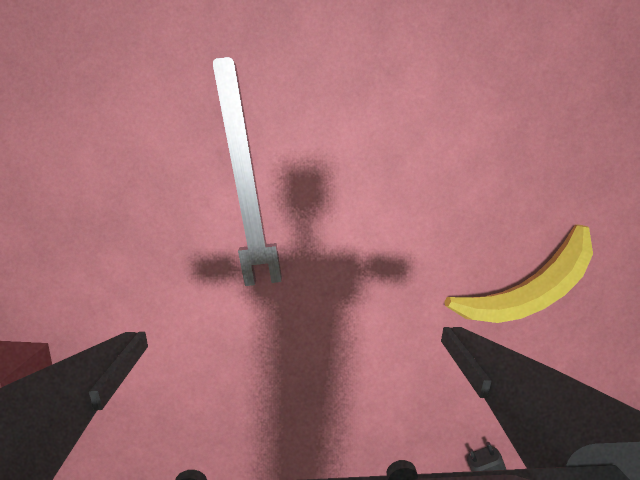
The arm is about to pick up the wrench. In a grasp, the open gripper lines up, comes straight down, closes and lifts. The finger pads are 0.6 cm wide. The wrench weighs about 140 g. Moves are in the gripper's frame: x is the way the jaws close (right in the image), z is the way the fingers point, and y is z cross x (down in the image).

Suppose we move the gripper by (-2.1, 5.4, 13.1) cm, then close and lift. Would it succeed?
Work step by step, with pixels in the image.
Open fingertips: (208, 293) and (335, 292)
Their height above the table: 0.8 cm
Way in: clear.
Between the pads: nothing. They close 0.3 cm to the side of it.
Answer: No

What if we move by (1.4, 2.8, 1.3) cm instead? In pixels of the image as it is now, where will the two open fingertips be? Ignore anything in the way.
(209, 377) and (450, 371)

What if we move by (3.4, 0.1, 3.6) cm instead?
(263, 288) and (477, 287)

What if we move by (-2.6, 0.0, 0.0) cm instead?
(64, 340) and (368, 334)

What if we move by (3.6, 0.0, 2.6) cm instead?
(265, 298) and (494, 296)
